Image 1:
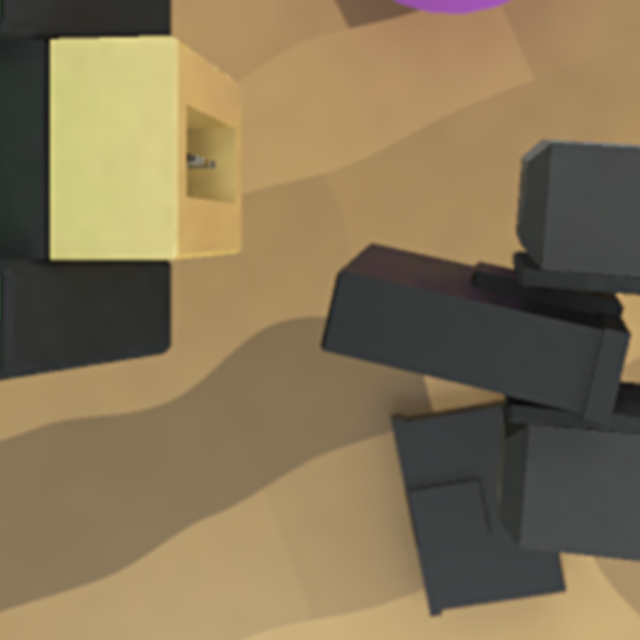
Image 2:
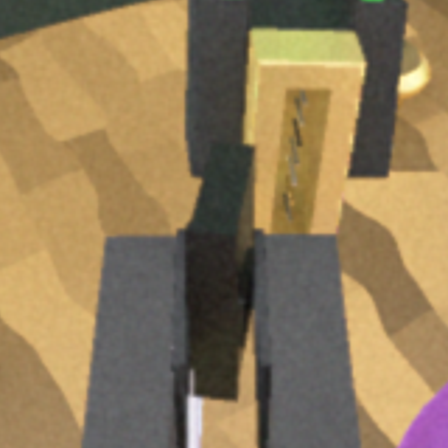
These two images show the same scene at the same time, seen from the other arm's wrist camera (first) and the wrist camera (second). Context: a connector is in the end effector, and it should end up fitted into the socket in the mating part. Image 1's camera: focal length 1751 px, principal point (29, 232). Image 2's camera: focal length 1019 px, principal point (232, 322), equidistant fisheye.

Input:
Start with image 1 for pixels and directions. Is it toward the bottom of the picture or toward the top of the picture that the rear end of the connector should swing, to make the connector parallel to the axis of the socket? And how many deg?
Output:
up, 13°
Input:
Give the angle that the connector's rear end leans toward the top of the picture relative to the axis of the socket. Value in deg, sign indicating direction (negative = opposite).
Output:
-13
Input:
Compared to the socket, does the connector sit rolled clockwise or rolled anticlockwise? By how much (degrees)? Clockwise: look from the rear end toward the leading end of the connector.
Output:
anticlockwise, 4°
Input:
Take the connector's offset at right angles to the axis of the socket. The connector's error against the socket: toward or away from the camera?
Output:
Away
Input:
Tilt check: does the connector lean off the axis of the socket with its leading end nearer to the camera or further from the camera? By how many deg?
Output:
further, 1°
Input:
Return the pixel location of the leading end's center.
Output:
(346, 290)
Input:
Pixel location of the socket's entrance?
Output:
(213, 159)
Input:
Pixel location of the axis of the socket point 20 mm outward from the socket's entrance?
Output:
(443, 156)
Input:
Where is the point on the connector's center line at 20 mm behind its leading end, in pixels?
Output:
(575, 344)
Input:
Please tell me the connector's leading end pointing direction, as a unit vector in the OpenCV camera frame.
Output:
[-0.94, -0.22, 0.25]
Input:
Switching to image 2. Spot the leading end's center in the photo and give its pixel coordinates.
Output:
(234, 224)
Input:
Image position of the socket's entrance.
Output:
(298, 170)
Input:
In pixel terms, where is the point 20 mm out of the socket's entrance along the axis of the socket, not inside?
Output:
(314, 249)
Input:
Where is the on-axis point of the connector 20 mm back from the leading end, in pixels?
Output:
(215, 310)
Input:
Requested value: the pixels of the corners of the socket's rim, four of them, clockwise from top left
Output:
(285, 88), (331, 89), (309, 242), (268, 243)
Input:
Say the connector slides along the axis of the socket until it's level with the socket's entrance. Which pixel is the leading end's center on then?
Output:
(229, 179)
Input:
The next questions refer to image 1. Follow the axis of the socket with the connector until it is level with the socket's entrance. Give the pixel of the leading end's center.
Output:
(216, 289)
